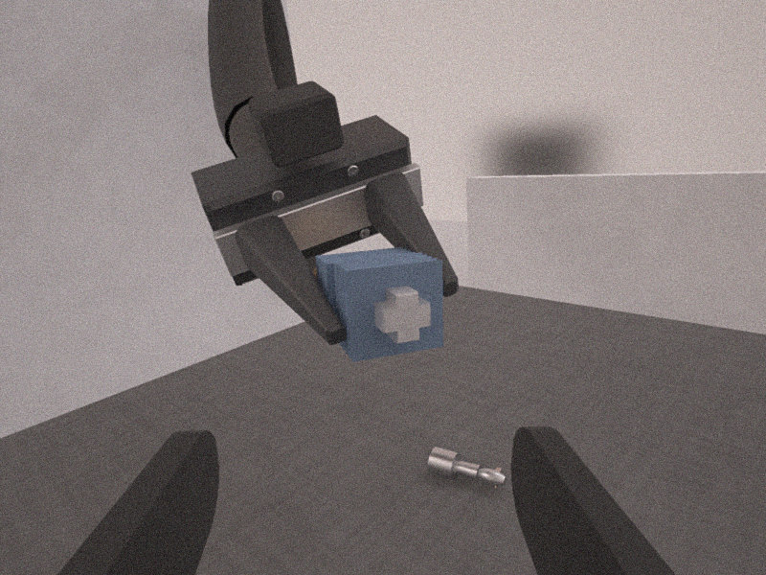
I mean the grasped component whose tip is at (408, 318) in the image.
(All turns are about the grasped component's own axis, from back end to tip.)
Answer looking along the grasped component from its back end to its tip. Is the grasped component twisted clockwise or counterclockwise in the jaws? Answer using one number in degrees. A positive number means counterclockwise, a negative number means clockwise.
15
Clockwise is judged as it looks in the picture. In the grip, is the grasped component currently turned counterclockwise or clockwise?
clockwise
